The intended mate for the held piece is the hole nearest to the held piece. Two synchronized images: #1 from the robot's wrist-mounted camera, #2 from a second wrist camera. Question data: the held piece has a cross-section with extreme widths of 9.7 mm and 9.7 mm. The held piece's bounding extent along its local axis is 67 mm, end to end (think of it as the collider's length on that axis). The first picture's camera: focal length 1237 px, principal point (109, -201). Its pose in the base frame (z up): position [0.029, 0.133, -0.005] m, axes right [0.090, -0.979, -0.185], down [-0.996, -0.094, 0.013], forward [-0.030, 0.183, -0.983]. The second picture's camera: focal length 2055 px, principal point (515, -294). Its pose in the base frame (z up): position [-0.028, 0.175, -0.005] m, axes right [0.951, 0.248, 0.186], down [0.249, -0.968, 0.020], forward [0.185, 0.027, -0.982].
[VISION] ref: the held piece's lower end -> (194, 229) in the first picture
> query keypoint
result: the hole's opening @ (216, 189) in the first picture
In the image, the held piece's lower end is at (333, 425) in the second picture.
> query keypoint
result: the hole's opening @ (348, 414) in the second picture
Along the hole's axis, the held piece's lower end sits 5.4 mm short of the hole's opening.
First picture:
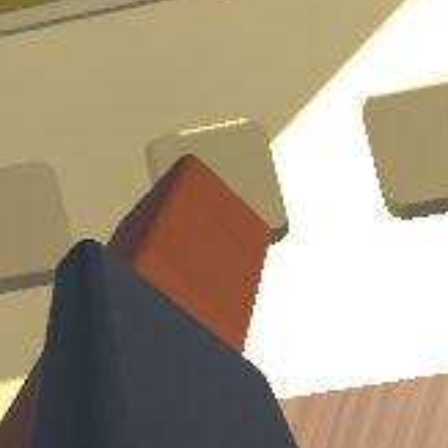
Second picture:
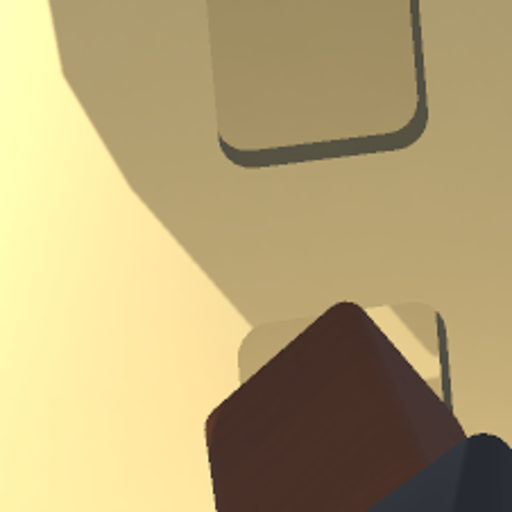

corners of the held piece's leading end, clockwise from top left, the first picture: (190, 157), (266, 230), (198, 300), (124, 228)
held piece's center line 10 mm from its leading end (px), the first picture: (175, 275)
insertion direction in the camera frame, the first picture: [0.18, -0.01, 0.98]
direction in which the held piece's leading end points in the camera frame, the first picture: [0.21, -0.01, 0.98]
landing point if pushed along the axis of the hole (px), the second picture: (322, 388)
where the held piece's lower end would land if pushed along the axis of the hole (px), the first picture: (201, 207)
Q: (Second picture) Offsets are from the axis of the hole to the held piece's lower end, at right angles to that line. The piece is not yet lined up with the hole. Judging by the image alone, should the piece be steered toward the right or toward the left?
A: Toward the right
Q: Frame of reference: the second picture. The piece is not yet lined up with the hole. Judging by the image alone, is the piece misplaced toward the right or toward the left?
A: Toward the left
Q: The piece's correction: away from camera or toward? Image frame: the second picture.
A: Away from the camera.
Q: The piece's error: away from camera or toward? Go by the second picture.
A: Toward the camera.
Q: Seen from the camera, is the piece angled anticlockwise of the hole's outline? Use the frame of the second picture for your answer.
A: Yes
